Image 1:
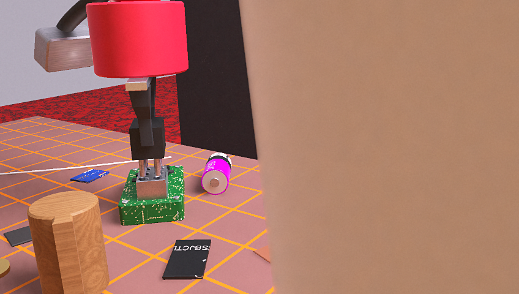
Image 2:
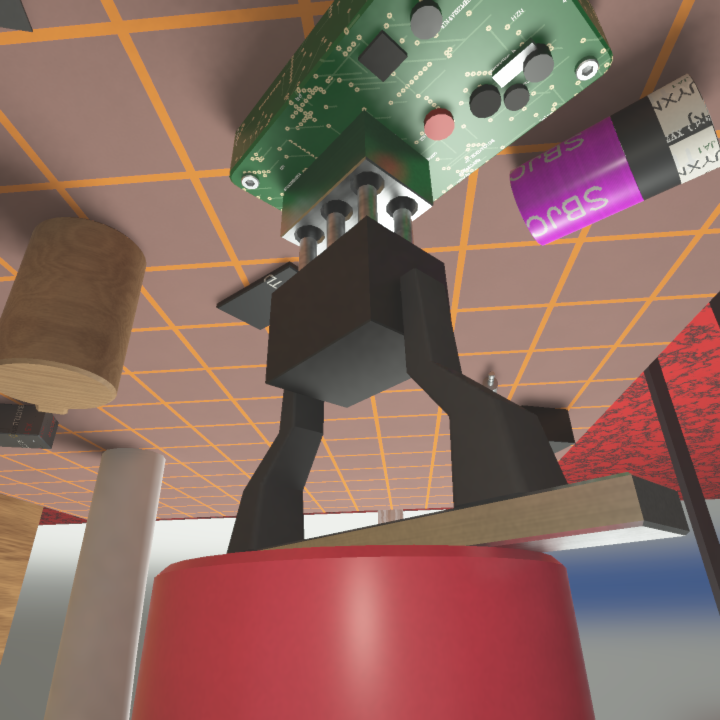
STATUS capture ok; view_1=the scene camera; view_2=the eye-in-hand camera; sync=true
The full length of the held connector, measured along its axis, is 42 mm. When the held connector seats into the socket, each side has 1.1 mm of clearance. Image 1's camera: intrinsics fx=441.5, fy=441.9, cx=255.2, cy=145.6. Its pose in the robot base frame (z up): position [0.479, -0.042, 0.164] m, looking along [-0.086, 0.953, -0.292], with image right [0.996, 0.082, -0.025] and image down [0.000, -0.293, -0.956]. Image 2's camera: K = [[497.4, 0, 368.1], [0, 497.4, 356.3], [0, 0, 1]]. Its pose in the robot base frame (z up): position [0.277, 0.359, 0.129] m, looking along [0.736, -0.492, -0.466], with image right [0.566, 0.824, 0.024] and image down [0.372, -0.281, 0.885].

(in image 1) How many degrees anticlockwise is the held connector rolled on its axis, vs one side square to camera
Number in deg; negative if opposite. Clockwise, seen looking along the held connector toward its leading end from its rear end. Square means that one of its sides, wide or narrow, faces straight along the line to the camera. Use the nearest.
-6
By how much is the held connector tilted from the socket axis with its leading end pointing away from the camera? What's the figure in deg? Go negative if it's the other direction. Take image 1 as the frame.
0
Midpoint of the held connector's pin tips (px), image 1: (151, 170)
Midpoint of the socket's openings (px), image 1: (152, 173)
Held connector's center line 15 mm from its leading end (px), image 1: (149, 153)
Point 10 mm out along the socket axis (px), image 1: (150, 162)
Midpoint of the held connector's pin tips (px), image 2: (353, 229)
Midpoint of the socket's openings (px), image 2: (354, 222)
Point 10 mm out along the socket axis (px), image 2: (354, 251)
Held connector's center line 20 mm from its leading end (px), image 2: (355, 291)
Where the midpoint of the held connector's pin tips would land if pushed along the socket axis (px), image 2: (353, 222)
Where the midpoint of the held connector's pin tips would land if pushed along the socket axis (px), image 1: (151, 173)
